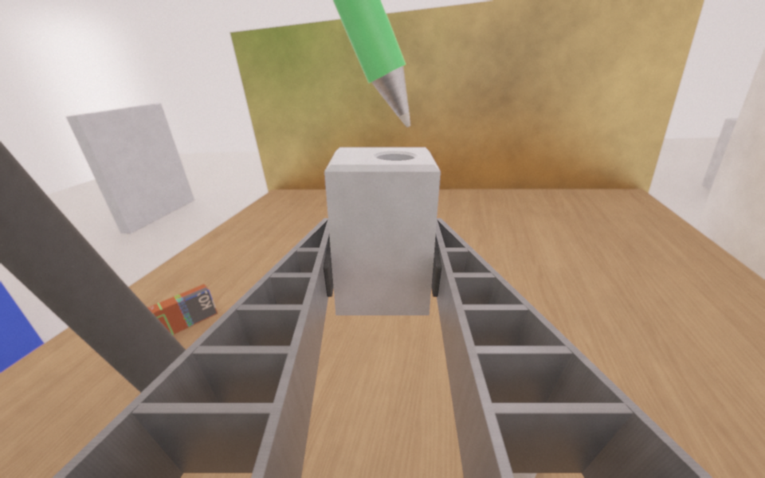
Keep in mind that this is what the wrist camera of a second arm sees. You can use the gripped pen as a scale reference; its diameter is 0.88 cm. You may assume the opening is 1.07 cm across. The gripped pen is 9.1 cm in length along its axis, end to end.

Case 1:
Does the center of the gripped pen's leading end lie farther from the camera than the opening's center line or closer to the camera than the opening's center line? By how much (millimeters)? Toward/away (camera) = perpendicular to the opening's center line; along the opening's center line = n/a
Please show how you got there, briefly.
Leading end at (408,126), opening at (395,155)
Gap along the axis ≈ 9.6 mm
Pushed straight in, it lands at (407,167)
Its miss has a component of 12.1 px closer to the camera
Scale that way ≈ 0.95 px/mm
Offset = 12.1 / 0.95 = 12.7 mm
=> closer, 12.7 mm
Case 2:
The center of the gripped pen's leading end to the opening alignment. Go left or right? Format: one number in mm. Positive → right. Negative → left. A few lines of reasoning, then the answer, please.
Leading end at (408,126), opening at (395,155)
Gap along the axis ≈ 9.6 mm
Pushed straight in, it lands at (407,167)
Its miss has a component of 12.0 px right
Scale that way ≈ 3.9 px/mm
Offset = 12.0 / 3.9 = 3.1 mm
=> -3.1
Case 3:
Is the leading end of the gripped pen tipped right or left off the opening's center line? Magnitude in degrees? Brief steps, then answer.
Leading end at (408,126)
20 mm back along its center line: (370,33)
If it were straight, that would be at (411,22)
The difference has a component of 41.4 px left
At about 4.93 px/mm, that's 41.4 / 4.93 = 8.4 mm
Its tail end leans asin(8.4 / 20) = 25° that way, so its leading end points right
=> right, 25°
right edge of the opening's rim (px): (414,155)
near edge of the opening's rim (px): (395,160)
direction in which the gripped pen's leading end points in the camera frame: [0.42, 0.82, 0.38]
